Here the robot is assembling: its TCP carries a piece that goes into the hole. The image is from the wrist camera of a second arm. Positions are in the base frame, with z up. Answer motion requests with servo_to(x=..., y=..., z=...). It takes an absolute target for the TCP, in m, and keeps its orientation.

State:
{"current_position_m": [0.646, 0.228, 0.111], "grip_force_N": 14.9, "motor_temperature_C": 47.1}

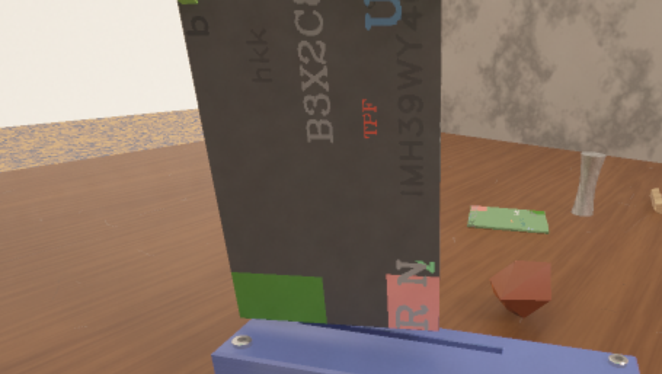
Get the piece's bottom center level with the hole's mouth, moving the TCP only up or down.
servo_to(x=0.646, y=0.228, z=0.108)
